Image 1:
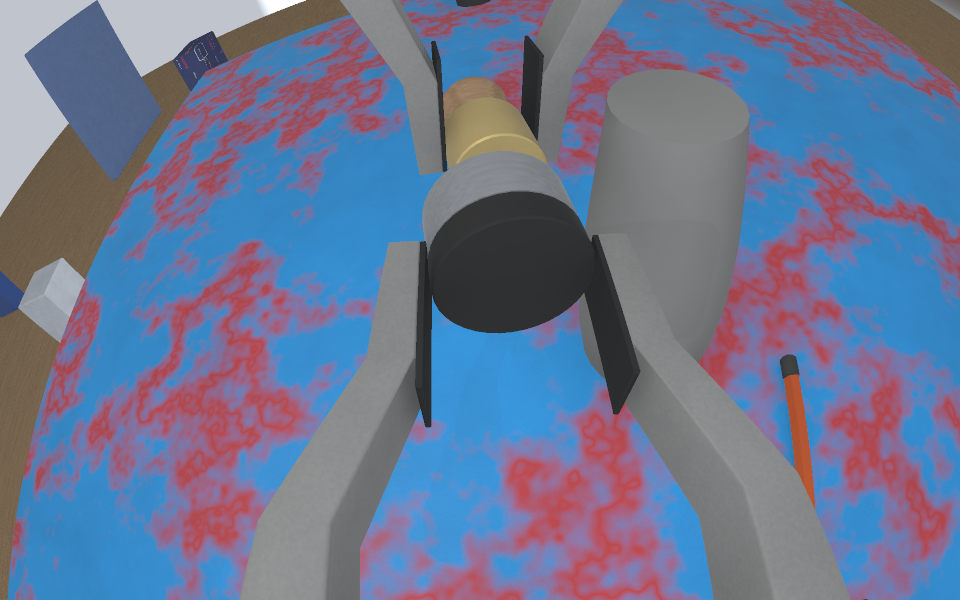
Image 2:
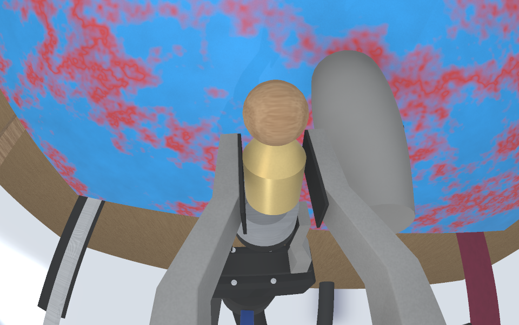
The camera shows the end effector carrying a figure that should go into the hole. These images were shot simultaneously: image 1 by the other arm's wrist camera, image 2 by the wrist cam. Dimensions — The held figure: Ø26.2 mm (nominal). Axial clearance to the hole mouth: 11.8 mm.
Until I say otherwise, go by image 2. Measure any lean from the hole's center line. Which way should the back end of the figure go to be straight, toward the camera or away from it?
Toward the camera, by 3°.
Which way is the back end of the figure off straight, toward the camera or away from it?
Away from the camera, by 3°.
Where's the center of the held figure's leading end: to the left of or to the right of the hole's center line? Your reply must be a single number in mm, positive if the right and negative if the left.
+4.1
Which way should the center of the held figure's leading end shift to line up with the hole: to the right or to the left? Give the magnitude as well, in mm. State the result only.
Left, 4.1 mm
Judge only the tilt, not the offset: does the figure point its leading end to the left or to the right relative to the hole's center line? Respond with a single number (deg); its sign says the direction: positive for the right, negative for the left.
0
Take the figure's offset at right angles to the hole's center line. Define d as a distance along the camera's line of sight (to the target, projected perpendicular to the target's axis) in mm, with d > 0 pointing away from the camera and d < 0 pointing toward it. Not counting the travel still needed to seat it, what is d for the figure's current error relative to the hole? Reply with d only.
-1.8
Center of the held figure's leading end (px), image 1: (501, 177)
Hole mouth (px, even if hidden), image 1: (495, 213)
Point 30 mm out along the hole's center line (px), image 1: (476, 151)
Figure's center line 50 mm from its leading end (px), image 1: (472, 105)
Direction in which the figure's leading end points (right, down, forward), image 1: [0.16, 0.72, -0.68]
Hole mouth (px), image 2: (264, 202)
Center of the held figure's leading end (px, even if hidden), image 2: (272, 192)
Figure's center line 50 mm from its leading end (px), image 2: (276, 102)
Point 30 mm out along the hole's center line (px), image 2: (264, 164)
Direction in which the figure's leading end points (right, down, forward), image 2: [0.01, 0.70, 0.72]
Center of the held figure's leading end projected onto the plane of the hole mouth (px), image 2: (272, 205)
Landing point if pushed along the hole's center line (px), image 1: (510, 204)
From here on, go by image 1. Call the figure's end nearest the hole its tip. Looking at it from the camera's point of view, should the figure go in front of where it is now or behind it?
behind
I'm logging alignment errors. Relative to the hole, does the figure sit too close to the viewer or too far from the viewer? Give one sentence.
It sits too close to the viewer.
